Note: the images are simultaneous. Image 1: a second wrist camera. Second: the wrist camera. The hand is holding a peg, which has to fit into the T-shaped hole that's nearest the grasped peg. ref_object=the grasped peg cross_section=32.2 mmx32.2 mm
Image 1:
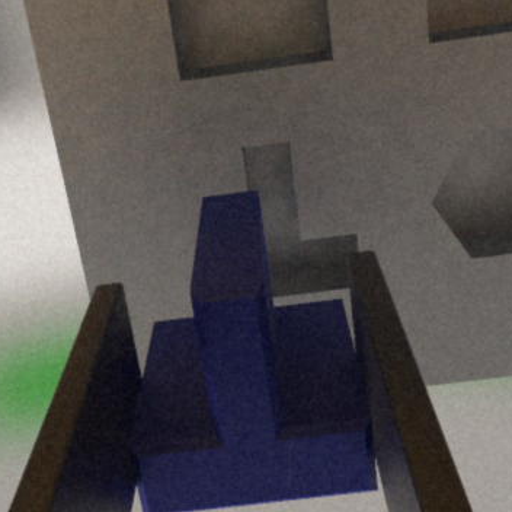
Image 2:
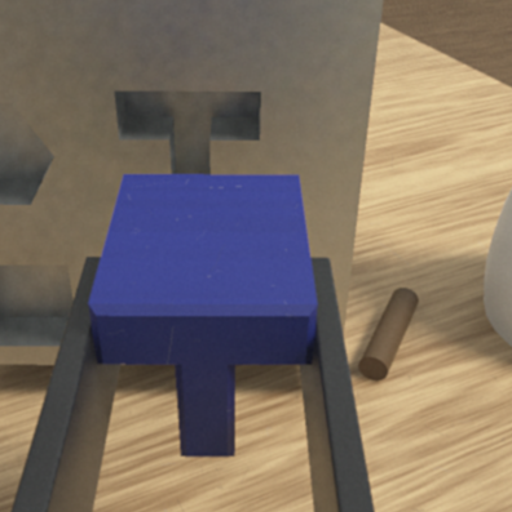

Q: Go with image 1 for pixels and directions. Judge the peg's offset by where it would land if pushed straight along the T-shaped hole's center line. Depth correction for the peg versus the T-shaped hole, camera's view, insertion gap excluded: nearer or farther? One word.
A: farther
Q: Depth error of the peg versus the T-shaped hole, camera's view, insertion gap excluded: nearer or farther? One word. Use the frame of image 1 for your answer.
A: nearer
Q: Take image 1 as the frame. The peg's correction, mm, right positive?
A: 6.4 mm
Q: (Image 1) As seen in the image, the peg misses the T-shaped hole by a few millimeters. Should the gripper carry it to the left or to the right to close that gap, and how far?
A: To the right, 6.4 mm
